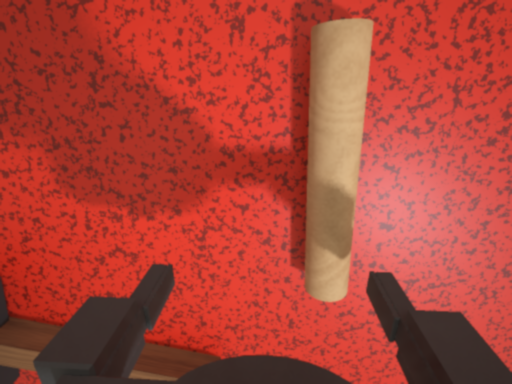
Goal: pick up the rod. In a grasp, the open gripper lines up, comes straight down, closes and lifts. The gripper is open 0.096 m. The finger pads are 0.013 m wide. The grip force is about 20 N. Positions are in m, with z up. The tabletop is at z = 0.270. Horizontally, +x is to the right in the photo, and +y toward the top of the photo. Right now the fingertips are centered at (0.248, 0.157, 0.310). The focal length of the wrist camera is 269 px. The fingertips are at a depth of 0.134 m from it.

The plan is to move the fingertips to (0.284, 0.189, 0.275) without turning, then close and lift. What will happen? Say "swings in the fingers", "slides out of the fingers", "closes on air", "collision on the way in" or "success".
success

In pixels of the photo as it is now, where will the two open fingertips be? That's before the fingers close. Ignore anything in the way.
(249, 191) and (420, 195)

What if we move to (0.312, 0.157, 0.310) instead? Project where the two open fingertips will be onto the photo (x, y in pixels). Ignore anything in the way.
(300, 278) and (504, 286)
